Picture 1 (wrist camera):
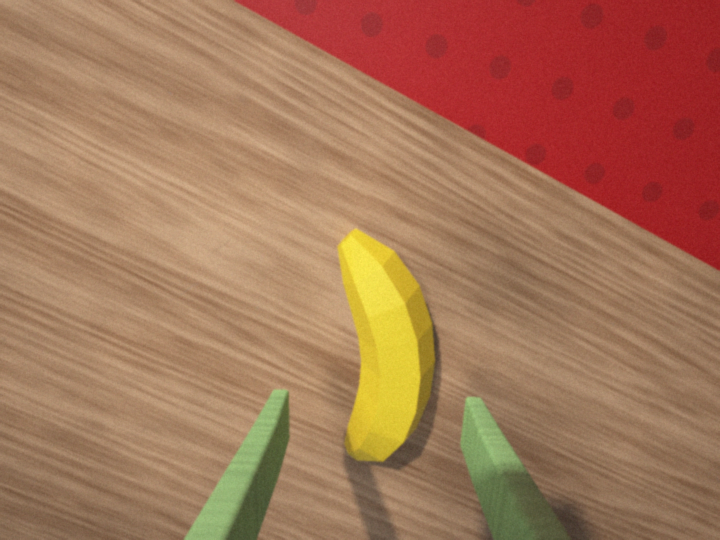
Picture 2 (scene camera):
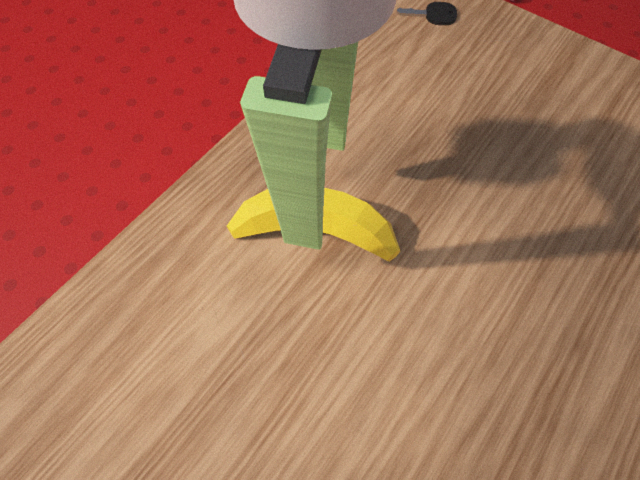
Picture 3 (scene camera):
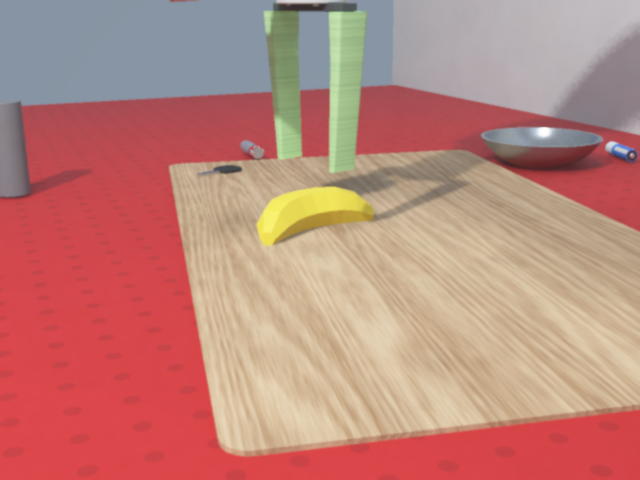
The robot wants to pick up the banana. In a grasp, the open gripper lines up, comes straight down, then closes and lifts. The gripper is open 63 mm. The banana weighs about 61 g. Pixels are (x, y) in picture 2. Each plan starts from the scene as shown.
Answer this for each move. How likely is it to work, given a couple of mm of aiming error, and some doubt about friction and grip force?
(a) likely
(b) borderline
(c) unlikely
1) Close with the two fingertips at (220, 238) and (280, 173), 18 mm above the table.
c
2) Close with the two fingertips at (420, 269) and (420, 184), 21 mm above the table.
c
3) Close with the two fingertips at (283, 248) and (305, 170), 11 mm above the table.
a
